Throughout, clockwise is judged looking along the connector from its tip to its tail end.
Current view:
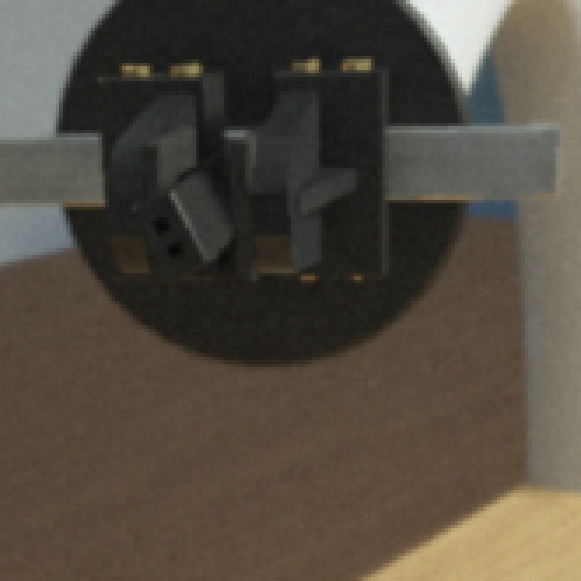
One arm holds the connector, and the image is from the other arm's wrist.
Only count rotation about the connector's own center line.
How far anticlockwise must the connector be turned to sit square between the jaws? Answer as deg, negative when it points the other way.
-26
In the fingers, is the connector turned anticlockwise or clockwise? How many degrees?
Anticlockwise, 26 degrees
